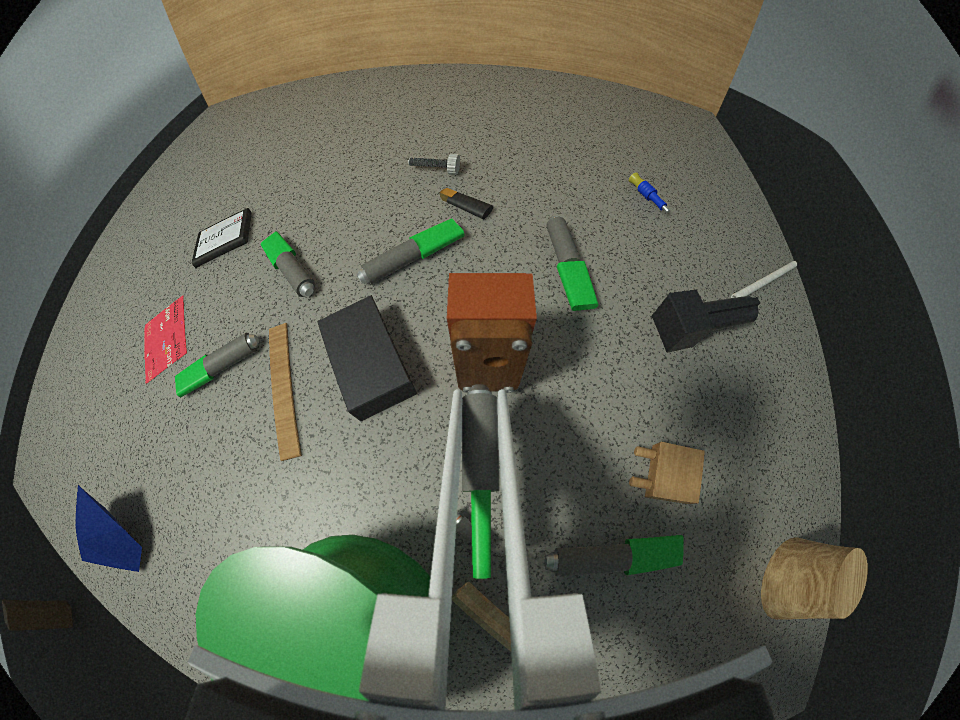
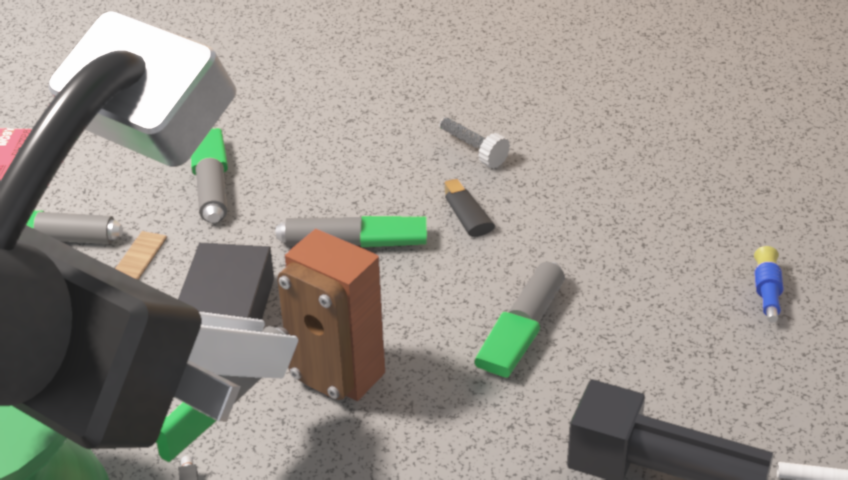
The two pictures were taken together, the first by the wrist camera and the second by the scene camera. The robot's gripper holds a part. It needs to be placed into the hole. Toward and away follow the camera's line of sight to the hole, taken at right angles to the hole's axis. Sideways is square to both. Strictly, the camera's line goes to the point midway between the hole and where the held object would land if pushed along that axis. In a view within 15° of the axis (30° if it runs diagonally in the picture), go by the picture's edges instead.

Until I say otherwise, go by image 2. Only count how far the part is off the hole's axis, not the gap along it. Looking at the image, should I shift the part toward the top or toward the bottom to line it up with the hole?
Shift it toward the bottom of the image.
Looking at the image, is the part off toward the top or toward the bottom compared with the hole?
It's off toward the top of the image.
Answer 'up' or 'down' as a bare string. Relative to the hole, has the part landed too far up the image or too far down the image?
up
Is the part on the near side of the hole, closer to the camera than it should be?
No
